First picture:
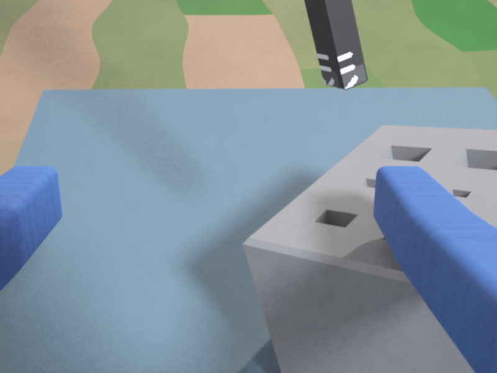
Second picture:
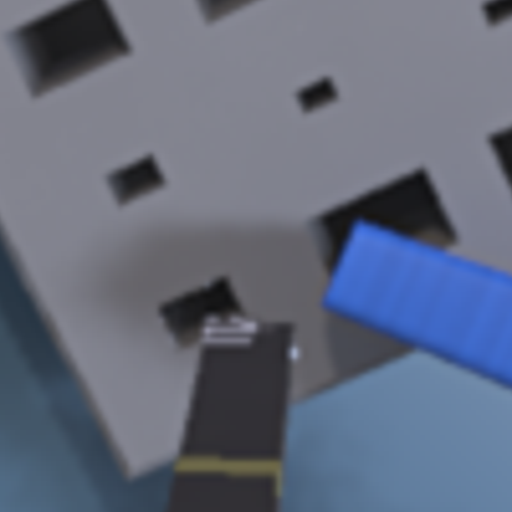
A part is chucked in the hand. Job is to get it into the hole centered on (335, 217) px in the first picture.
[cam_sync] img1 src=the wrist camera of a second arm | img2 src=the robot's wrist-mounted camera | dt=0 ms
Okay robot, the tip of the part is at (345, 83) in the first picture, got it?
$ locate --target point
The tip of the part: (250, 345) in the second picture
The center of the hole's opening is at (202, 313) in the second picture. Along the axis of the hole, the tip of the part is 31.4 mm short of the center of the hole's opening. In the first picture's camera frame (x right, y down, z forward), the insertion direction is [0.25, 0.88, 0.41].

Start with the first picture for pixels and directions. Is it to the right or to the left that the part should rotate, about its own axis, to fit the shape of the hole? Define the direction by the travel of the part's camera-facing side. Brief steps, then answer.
Across its tip, its midline runs from (336, 87) to (355, 79)
Matched to the hole, that would run from (339, 87) to (351, 79)
So it's rolled about 27° to the left
Final answer: Right

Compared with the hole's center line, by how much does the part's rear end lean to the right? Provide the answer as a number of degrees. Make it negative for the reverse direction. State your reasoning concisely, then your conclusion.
Tip at (345, 83)
10 mm back along its center line: (335, 35)
If it were straight, that would be at (336, 35)
The difference has a component of 1.5 px to the left
At about 5.2 px/mm, that's 1.5 / 5.2 = 0.3 mm
Its rear end leans asin(0.3 / 10) = 2° that way, so its tip points to the right
Final answer: -2

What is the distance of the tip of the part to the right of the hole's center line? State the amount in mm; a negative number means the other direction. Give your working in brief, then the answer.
Tip at (345, 83), hole at (335, 217)
Gap along the axis ≈ 31.4 mm
Pushed straight in, it lands at (371, 216)
Its miss has a component of 35.1 px to the right
Scale that way ≈ 4.46 px/mm
Offset = 35.1 / 4.46 = 7.9 mm
Final answer: +7.9

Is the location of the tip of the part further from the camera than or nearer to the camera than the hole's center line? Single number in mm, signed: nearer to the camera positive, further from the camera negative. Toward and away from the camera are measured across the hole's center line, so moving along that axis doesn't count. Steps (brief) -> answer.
The first picture: tip at (345, 83), hole at (335, 217)
The second picture: tip at (250, 345), hole at (202, 313)
Let g be the gap along the axis, d the offset away from the first picture's camera, and s the offset to the right in the first picture
s ≈ 7.9 mm
In the first picture it looks 26.1 mm out along the axis: 0.87 g + 0.49 d - 0.02 s = 26.1
In the second picture it looks 5.1 mm across the axis (right is positive): -0.93 d + 0.35 s = 5.1
Solving: g = 31.6 mm, d = -2.5 mm
Final answer: +2.5
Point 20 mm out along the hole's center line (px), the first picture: (318, 138)
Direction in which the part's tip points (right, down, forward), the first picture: [0.27, 0.88, 0.39]
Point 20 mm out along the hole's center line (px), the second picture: (196, 367)
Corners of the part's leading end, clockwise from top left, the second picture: (212, 322), (289, 325), (288, 369), (211, 366)
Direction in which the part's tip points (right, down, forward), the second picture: [0.09, -0.29, 0.95]
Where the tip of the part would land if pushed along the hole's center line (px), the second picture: (253, 263)

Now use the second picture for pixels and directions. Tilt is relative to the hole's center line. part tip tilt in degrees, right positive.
2

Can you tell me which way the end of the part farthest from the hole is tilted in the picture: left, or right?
Left
